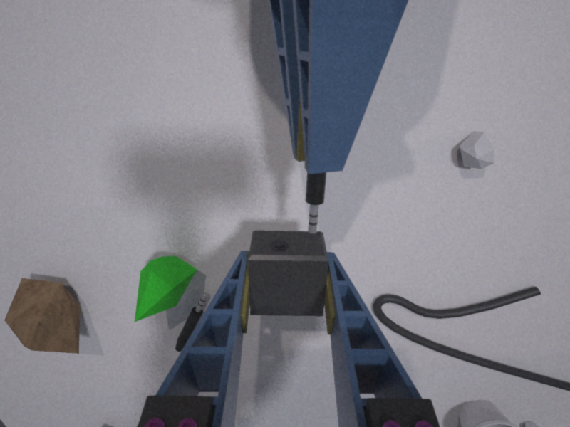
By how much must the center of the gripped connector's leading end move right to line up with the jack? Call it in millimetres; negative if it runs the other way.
-13.1
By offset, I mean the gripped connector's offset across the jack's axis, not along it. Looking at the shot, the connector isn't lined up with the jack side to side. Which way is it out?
Right
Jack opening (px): [279, 245]
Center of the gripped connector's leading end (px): [312, 232]
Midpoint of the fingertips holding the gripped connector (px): [316, 163]
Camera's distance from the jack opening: 13.8 cm
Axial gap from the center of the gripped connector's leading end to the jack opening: 6.7 mm
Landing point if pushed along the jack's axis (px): [311, 246]
